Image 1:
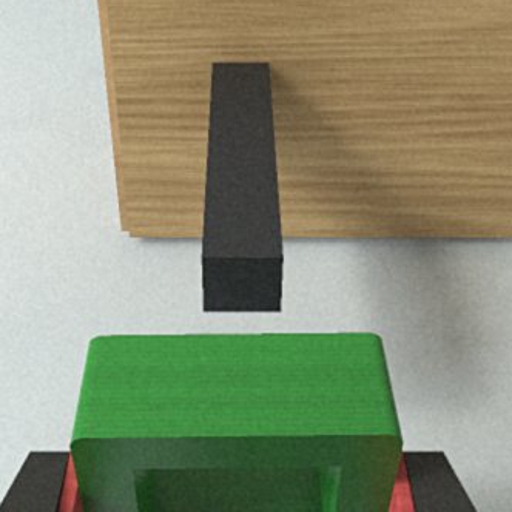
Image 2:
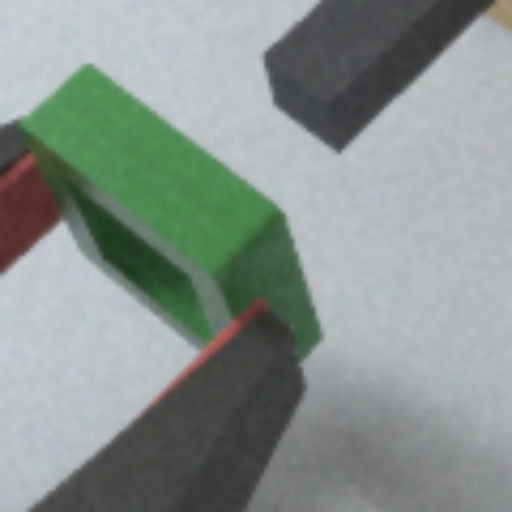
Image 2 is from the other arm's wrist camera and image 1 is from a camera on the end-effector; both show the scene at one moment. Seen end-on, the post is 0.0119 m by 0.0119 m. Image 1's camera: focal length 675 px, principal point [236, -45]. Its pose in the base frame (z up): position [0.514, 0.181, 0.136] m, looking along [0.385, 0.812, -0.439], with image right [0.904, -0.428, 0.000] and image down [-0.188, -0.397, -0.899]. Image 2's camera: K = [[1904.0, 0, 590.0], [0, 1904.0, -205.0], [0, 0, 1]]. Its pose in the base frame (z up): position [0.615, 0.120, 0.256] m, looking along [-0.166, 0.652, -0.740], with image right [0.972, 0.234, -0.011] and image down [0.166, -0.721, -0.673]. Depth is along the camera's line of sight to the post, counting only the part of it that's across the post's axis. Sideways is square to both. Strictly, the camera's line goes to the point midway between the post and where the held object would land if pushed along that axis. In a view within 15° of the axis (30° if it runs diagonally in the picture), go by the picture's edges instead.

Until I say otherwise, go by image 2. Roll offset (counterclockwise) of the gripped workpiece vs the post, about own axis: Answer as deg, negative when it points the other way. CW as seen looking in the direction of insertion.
0

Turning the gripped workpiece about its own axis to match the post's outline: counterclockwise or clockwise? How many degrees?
0°

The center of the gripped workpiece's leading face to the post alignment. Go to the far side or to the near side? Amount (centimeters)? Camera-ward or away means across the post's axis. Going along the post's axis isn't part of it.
0.37 cm to the near side

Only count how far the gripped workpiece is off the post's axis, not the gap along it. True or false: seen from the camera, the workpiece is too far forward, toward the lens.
False

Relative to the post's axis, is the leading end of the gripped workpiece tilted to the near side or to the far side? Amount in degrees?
1° to the near side

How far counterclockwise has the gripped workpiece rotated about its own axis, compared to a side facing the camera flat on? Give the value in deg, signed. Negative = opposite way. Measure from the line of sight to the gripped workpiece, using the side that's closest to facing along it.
29
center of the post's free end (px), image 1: [242, 285]
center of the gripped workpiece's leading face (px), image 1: [235, 415]
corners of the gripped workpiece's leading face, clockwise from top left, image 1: [87, 333], [383, 330], [358, 483], [113, 486]
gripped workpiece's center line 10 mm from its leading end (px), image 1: [236, 507]
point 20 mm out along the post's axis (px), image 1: [243, 429]
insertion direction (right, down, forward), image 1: [0.00, -0.44, 0.90]
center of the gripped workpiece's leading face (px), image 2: [208, 202]
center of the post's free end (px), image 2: [300, 104]
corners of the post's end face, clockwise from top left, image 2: [261, 54], [328, 103], [339, 154], [274, 105]
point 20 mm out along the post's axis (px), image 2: [186, 212]
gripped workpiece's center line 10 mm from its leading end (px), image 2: [150, 260]
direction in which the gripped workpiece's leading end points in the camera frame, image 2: [0.62, -0.61, 0.50]
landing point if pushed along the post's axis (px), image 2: [299, 116]
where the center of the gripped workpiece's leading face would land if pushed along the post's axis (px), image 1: [235, 302]

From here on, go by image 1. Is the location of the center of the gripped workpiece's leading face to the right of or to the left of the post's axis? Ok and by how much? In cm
0.10 cm left
